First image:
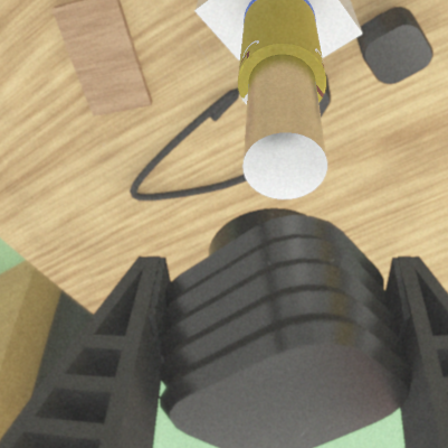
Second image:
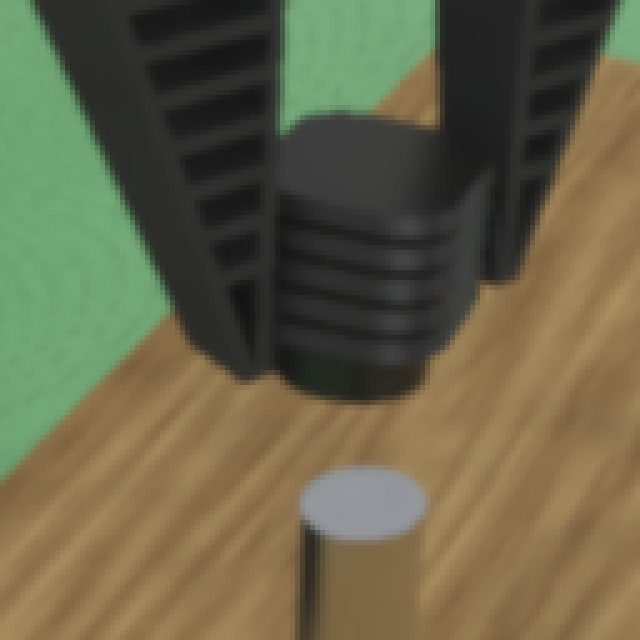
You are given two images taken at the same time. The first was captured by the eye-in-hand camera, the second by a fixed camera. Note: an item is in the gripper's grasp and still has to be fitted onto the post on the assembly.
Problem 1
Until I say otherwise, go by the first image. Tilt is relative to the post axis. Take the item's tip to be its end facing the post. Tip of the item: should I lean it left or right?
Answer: Right.

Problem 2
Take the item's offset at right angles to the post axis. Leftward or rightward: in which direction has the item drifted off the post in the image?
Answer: Leftward
